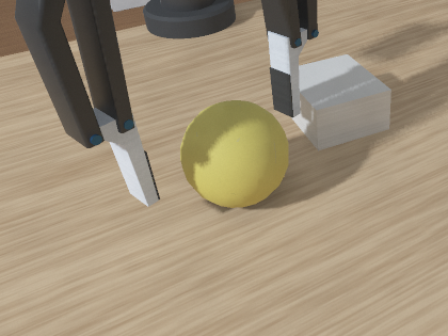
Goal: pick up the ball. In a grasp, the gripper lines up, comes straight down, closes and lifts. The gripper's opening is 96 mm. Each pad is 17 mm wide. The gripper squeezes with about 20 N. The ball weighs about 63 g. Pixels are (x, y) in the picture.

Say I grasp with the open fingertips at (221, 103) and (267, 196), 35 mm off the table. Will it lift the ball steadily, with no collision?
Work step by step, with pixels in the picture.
Way in: clear.
The fingers overlap it by 24 mm from their tips.
Width at the pads: 56 mm
Once gripped, the pads press on it about 10° from head-on.
Weight: about 63 g
Center of mass: (235, 153), 4 mm horizontally from the middle of where it's gripped
The pads can hold that.
Answer: Yes
